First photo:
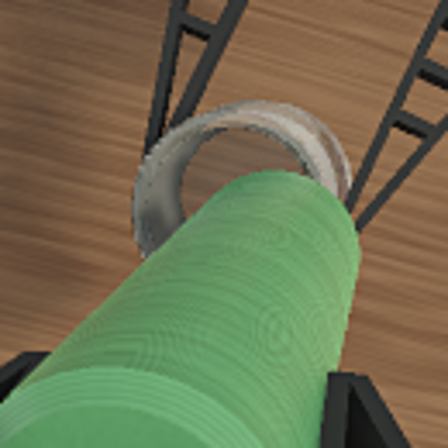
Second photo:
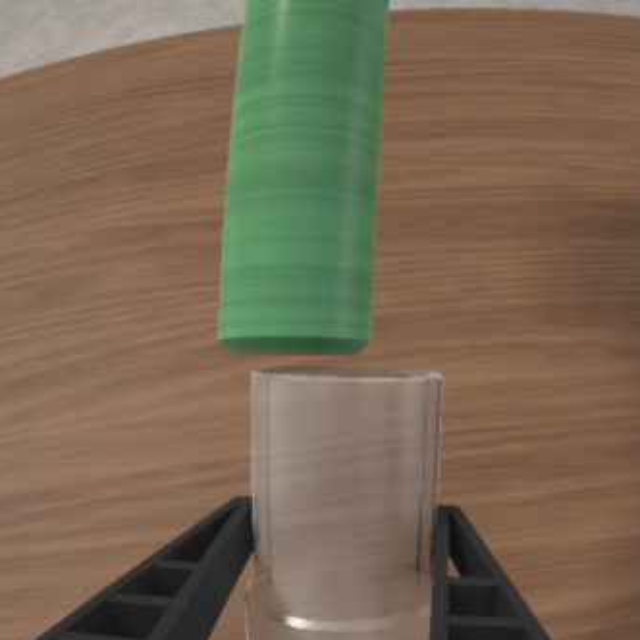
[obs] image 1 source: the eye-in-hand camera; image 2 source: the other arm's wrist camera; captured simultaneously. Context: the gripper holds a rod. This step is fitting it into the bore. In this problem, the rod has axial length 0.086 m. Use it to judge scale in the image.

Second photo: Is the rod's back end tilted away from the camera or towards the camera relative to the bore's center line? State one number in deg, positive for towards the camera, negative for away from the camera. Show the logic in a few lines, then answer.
If it were straight, the rod would be seen about 88° from end-on
It's seen about 92° from end-on
Its back end leans 92 - 88 = 4° away from the camera, so its tip points towards the camera
Final answer: -4

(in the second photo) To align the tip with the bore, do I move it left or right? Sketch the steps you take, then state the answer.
Tip at [294, 353], bore at [347, 371]
Gap along the axis ≈ 2.0 mm
Pushed straight in, it lands at [294, 369]
Its miss has a component of 53.3 px left
Scale that way ≈ 7.79 px/mm
Offset = 53.3 / 7.79 = 6.8 mm
Final answer: right

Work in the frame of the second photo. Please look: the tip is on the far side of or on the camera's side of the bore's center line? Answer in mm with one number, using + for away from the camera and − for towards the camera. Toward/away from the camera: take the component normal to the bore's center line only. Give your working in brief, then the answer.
Tip at [294, 353], bore at [347, 371]
Gap along the axis ≈ 2.0 mm
Pushed straight in, it lands at [294, 369]
Its miss has a component of 1.6 px away from the camera
Scale that way ≈ 0.5 px/mm
Offset = 1.6 / 0.5 = 3.2 mm
Final answer: 3.2
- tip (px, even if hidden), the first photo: [276, 252]
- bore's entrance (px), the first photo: [228, 211]
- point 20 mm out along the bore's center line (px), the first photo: [206, 226]
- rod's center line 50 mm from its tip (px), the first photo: [211, 368]
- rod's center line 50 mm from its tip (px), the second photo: [316, 9]
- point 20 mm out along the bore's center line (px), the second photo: [353, 214]
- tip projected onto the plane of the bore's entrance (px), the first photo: [277, 250]
